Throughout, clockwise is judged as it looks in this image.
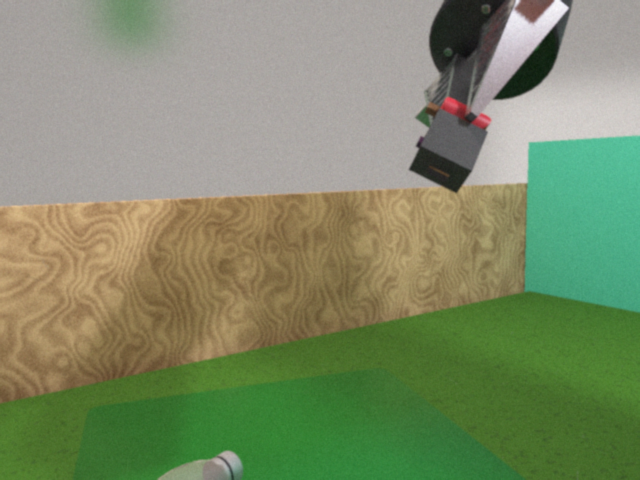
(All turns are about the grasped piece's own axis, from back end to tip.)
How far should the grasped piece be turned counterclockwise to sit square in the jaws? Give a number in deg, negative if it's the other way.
-13
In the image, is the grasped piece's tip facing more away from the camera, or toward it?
Toward
